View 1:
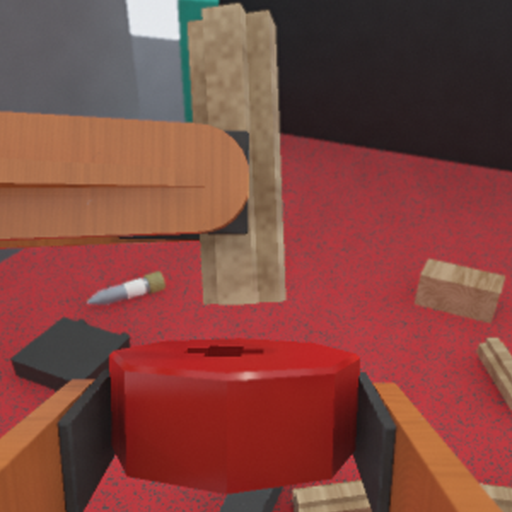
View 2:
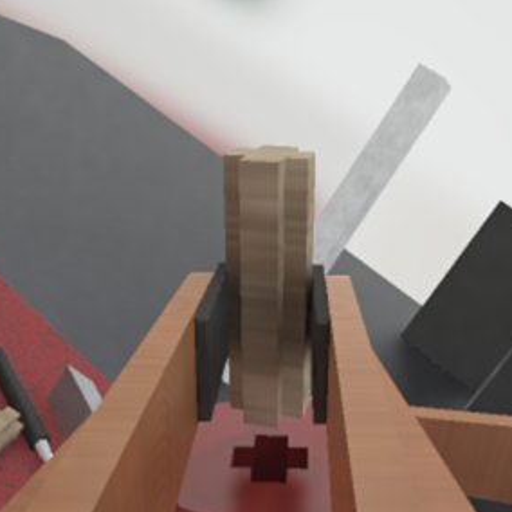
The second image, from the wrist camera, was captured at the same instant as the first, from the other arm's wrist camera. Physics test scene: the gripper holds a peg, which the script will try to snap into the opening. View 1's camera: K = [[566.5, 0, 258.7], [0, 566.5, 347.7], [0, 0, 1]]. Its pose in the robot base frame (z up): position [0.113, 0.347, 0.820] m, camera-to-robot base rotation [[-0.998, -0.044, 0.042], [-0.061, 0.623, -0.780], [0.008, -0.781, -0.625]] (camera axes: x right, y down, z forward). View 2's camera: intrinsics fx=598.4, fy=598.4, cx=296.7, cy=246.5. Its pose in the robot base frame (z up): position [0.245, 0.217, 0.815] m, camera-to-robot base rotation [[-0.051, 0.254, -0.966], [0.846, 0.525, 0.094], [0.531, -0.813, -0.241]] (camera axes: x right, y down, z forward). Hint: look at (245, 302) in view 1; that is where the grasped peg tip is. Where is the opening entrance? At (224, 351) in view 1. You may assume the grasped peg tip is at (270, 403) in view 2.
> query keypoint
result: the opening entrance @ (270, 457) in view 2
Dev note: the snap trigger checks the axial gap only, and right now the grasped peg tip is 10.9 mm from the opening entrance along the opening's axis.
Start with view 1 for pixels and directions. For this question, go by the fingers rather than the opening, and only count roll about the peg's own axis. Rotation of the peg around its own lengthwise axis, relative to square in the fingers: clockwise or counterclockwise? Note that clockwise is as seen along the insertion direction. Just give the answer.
Clockwise
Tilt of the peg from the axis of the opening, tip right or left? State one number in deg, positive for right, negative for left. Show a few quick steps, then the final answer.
Tip at (245, 302)
50 mm back along its center line: (233, 62)
If it were straight, that would be at (247, 62)
The difference has a component of 13.2 px left
At about 4.79 px/mm, that's 13.2 / 4.79 = 2.8 mm
Its rear end leans asin(2.8 / 50) = 3° that way, so its tip points right
=> 3
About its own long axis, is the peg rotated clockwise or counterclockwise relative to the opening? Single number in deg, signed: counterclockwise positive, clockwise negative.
-12
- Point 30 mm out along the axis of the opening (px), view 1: (224, 213)
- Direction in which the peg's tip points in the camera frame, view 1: [0.04, 0.99, 0.13]
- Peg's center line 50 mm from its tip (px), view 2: (270, 190)
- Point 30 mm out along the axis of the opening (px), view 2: (270, 335)
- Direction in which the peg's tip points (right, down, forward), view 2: [-0.02, 0.94, 0.33]
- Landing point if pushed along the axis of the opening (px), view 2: (269, 445)
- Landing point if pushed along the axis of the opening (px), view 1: (245, 351)
